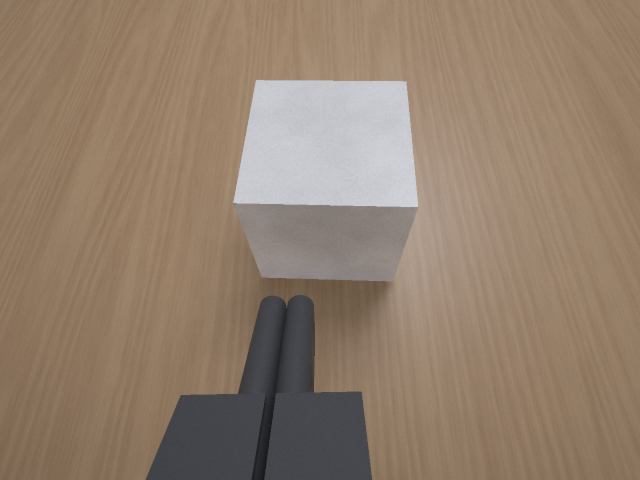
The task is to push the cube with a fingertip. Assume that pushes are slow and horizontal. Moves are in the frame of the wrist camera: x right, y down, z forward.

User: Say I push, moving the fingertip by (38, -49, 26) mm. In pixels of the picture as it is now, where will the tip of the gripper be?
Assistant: (392, 177)

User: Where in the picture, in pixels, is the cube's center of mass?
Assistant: (328, 186)

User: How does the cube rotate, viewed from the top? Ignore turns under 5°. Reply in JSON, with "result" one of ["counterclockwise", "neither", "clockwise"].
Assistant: {"result": "counterclockwise"}

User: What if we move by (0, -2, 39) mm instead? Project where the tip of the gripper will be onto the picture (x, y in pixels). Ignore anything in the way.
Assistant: (295, 295)

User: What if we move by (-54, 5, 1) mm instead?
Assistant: (119, 332)

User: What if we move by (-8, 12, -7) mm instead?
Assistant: (260, 361)
